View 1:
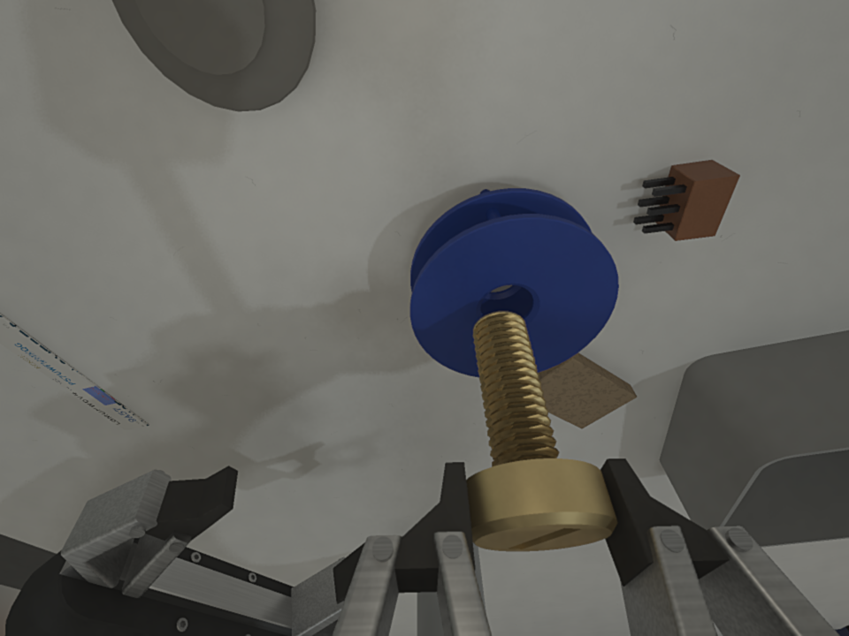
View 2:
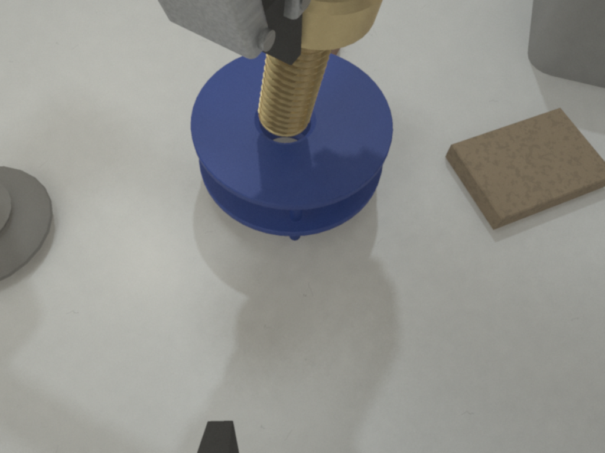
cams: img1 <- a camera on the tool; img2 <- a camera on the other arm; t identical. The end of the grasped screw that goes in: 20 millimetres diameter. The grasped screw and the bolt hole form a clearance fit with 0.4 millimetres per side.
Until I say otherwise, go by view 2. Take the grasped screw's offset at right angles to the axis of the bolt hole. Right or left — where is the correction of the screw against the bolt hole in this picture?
Right

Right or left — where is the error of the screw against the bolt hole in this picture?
Left

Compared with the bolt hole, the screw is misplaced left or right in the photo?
Left

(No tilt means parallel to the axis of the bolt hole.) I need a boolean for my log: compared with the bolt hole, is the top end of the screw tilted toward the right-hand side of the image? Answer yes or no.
yes

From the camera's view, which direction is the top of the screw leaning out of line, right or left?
Right

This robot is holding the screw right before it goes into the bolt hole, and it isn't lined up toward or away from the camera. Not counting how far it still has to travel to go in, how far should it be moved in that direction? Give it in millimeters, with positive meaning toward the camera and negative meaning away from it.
-5 mm

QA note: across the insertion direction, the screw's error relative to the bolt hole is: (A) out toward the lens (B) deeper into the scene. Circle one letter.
A

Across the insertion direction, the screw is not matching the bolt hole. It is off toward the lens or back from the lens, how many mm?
Toward the lens, 5 mm.

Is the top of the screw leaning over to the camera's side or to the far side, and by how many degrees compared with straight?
To the camera's side, 4 degrees.
